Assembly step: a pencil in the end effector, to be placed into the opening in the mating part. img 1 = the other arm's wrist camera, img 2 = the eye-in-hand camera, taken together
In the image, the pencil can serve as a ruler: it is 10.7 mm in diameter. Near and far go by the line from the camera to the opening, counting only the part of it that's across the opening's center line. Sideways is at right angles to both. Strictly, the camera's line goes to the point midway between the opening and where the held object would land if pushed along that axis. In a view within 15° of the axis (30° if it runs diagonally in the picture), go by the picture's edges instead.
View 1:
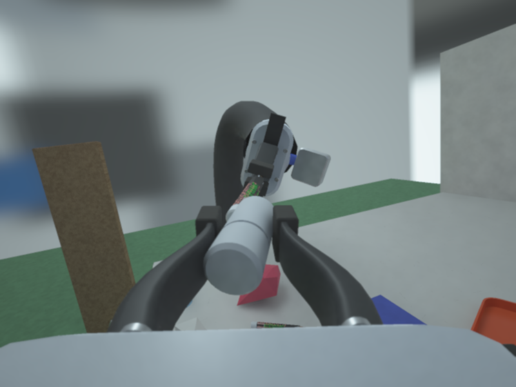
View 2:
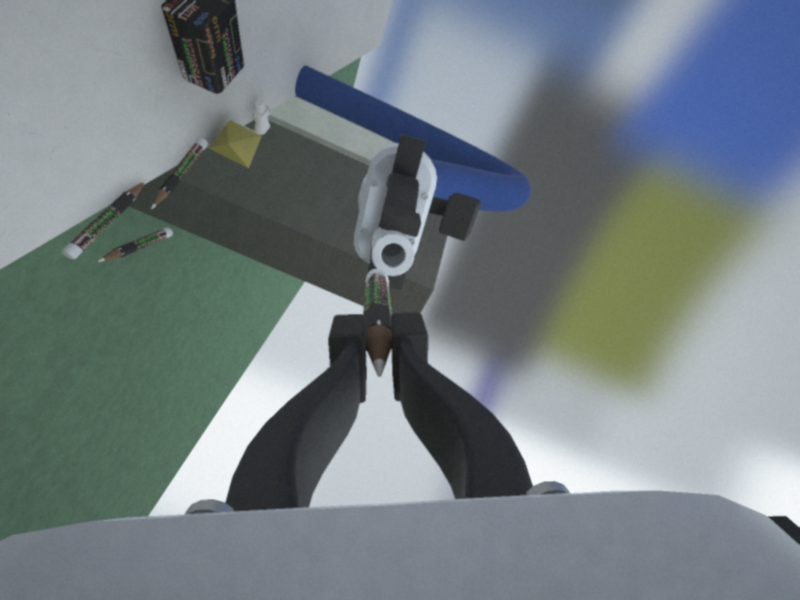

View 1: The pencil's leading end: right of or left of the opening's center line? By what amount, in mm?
Left, 9 mm
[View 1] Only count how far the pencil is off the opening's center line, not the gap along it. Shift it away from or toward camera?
Toward
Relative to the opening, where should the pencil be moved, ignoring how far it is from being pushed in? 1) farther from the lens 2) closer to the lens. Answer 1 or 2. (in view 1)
2
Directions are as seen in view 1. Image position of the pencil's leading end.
(234, 219)
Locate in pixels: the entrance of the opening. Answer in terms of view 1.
(256, 215)
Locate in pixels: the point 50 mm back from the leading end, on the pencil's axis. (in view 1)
(251, 190)
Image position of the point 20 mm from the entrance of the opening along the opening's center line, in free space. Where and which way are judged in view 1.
(262, 201)
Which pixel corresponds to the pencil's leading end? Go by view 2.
(377, 279)
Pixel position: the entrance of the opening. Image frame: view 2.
(393, 255)
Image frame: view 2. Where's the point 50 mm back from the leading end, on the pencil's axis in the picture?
(377, 311)
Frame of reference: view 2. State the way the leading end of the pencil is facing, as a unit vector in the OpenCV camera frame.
[-0.06, -0.28, 0.96]
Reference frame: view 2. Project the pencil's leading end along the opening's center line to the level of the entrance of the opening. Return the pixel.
(376, 277)
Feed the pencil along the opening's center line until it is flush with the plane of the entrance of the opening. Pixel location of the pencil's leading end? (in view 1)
(232, 222)
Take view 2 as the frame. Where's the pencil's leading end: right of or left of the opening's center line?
Left
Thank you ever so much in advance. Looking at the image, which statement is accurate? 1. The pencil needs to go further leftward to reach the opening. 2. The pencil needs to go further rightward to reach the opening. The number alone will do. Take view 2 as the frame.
2
